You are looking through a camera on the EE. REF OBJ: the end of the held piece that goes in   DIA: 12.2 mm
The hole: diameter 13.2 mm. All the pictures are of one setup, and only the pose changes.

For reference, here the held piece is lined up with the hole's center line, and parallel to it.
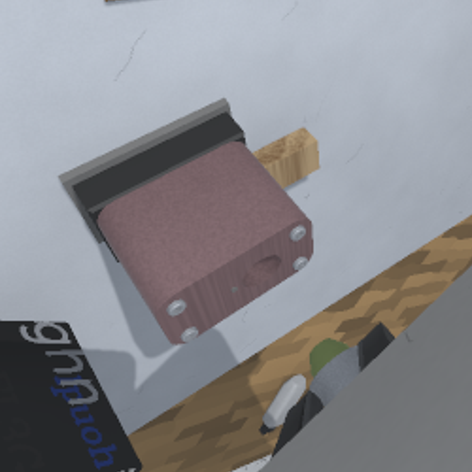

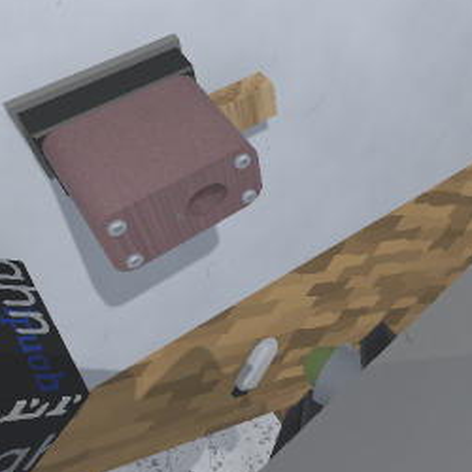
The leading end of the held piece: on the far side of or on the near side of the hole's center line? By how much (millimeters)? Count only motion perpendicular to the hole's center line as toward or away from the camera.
10.7 mm to the far side
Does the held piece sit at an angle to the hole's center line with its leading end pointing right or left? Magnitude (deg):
19° left
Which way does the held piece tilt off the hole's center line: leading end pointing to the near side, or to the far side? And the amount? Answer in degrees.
4° to the far side
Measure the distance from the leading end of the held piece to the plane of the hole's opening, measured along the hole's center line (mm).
54.1

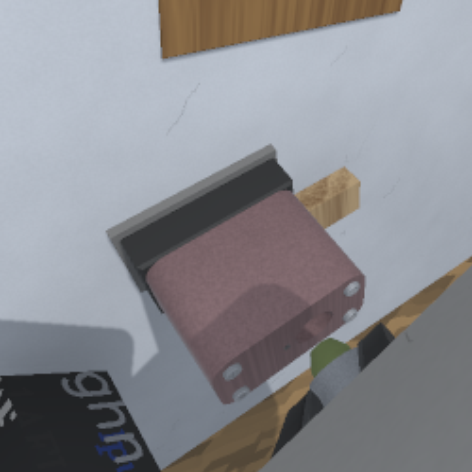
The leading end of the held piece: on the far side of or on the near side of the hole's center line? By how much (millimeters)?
5.0 mm to the near side
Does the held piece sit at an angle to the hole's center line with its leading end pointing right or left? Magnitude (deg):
2° right
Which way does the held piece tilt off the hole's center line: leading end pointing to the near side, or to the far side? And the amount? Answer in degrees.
2° to the near side
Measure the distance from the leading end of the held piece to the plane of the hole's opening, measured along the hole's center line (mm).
7.2

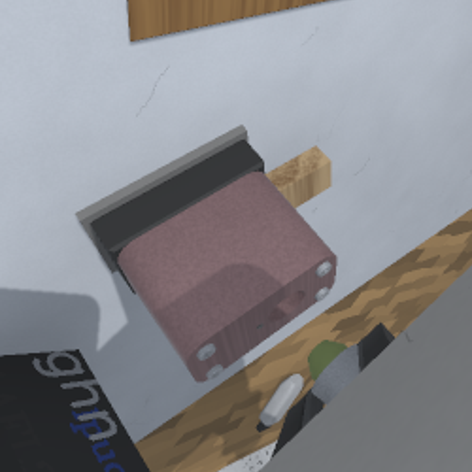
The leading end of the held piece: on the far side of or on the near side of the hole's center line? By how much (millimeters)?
5.6 mm to the near side
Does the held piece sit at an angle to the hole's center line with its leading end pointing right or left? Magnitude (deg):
5° left
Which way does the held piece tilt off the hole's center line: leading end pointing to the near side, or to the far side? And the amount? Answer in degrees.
3° to the far side
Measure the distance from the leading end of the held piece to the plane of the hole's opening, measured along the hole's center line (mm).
17.0

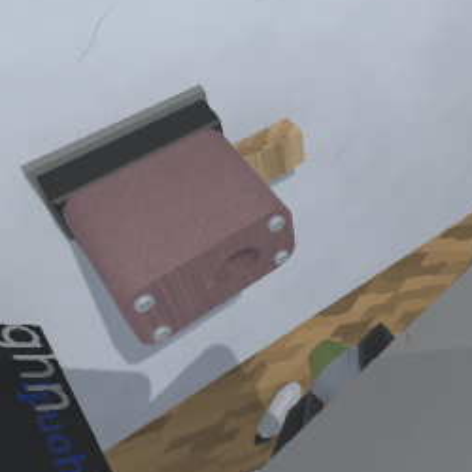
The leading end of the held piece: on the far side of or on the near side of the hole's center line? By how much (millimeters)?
11.6 mm to the far side
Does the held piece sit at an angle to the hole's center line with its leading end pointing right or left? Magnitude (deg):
3° left
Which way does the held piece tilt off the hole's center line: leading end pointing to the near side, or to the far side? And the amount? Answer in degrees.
3° to the near side
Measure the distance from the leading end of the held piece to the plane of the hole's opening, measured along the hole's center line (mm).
29.2

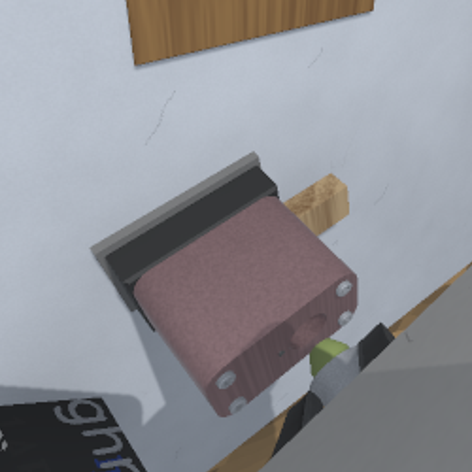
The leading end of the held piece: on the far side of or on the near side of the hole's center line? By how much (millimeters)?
1.4 mm to the near side
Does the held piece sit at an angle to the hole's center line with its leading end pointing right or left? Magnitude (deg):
4° right
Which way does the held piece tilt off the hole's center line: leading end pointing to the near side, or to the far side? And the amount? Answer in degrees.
3° to the near side
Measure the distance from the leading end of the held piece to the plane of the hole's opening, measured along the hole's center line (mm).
6.3

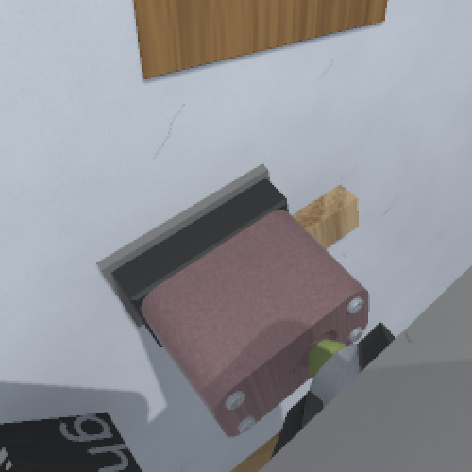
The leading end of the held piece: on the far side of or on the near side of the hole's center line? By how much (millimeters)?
0.4 mm to the near side
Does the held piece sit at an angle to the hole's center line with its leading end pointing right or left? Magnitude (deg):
0°
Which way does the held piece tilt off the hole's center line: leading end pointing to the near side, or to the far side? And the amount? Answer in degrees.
0°
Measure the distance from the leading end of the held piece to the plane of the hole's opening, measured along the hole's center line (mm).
0.2

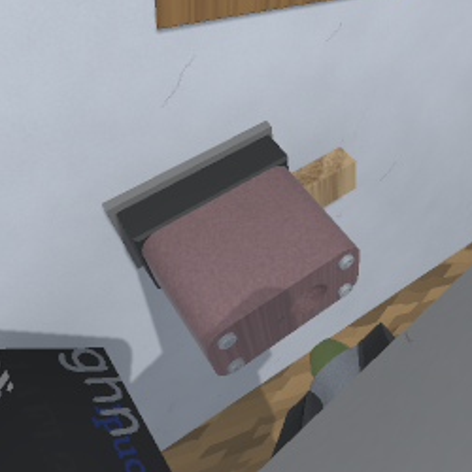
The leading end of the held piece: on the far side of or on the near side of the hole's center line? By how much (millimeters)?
2.2 mm to the near side
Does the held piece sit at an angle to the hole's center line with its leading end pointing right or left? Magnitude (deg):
0°
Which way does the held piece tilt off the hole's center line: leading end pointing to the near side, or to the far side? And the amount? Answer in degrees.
0°
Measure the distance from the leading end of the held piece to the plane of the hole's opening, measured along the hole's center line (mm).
13.6
